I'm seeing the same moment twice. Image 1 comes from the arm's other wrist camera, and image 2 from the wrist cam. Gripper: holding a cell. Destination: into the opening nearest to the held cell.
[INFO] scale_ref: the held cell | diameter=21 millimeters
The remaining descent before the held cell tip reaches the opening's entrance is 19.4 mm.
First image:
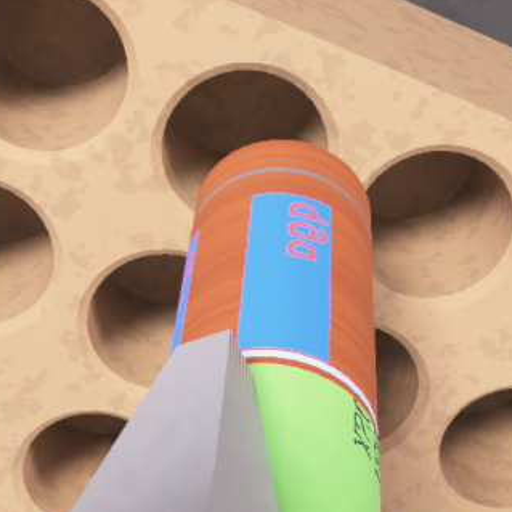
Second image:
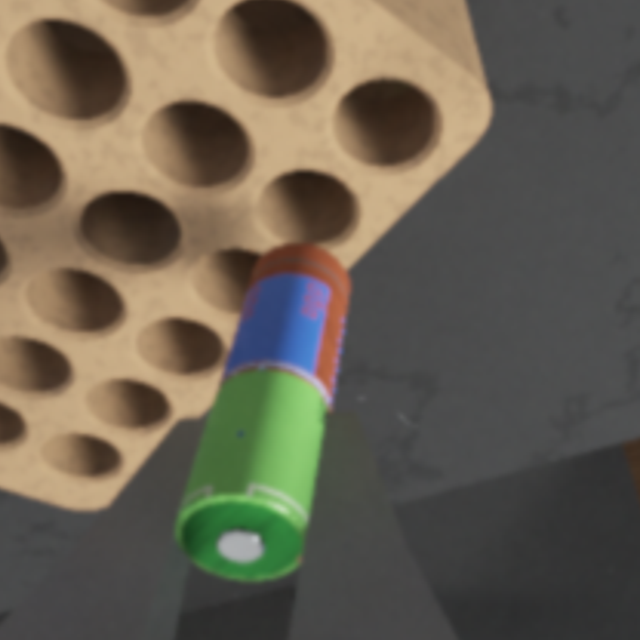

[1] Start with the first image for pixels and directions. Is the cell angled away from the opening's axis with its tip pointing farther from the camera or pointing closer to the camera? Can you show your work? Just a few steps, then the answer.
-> If it were straight, the cell would be seen about 24° from end-on
It's seen about 33° from end-on
Its tail end leans 33 - 24 = 9° farther from the camera, so its tip points closer to the camera
Final answer: closer
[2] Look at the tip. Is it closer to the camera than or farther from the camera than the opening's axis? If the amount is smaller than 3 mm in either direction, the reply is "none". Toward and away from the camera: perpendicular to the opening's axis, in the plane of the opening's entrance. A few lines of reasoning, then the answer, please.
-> The first image: tip at (282, 215), opening at (245, 154)
The second image: tip at (301, 281), opening at (306, 212)
Let g be the gap along the axis, d the offset away from the first image's camera, and s the offset to the right in the first image
s ≈ 3.8 mm
In the first image it looks 7.6 mm out along the axis: 0.36 g + 0.93 d - 0.03 s = 7.6
In the second image it looks 15.0 mm out along the axis: 0.62 g - 0.06 d + 0.78 s = 15.0
Solving: g = 19.5 mm, d = 0.8 mm
Final answer: none
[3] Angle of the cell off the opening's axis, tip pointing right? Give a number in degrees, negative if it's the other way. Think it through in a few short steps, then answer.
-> Tip at (282, 215)
30 mm back along its center line: (271, 374)
If it were straight, that would be at (300, 338)
The difference has a component of 33.2 px left
At about 9.98 px/mm, that's 33.2 / 9.98 = 3.3 mm
Its tail end leans asin(3.3 / 30) = 6° that way, so its tip points right
Final answer: 6
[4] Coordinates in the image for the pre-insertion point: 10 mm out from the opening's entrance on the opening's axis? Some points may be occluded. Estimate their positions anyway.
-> (247, 183)
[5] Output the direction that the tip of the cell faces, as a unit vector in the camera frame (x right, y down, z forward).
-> [0.07, -0.61, 0.79]
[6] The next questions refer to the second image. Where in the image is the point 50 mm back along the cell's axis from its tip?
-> (263, 448)
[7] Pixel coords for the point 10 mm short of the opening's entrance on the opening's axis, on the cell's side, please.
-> (306, 240)
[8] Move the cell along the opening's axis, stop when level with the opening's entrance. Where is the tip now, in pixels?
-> (302, 225)
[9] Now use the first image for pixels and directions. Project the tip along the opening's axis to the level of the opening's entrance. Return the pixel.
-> (274, 156)
